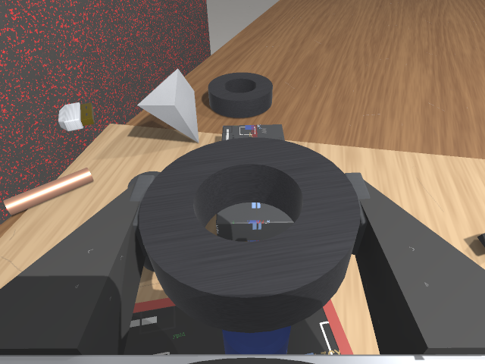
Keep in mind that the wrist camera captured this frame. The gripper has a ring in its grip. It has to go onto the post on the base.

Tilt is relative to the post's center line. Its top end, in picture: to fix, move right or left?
right

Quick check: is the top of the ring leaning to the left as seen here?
Yes.

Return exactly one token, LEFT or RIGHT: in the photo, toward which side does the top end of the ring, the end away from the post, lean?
LEFT

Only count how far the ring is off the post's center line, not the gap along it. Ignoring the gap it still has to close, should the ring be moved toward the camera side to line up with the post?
Yes

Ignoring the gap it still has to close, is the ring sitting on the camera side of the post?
No

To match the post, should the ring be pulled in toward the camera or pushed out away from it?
Pulled in

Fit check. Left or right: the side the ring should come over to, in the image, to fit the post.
Right

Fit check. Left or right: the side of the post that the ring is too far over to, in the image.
Left

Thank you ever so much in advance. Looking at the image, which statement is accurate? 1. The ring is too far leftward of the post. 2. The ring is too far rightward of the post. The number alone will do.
1
